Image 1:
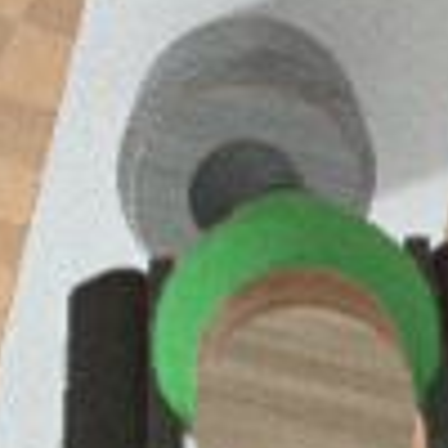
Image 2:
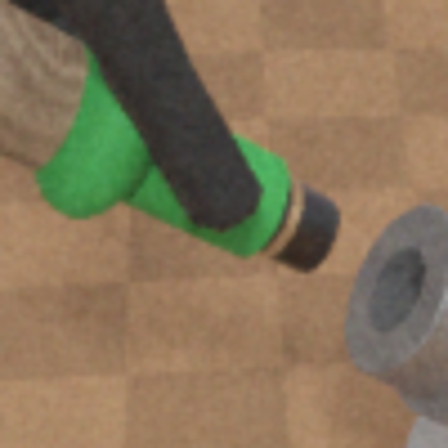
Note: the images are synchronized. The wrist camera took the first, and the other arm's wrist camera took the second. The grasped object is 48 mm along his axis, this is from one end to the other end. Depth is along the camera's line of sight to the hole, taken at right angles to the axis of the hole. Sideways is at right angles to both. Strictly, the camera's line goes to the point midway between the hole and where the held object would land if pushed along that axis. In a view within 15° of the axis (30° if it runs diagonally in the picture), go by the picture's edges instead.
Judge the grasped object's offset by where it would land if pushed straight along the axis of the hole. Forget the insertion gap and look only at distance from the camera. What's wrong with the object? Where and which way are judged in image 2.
Too far from the camera.

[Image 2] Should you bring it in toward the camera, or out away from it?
In toward the camera

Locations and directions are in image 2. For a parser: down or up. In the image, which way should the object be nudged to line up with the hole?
down

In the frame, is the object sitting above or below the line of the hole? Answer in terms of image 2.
Above
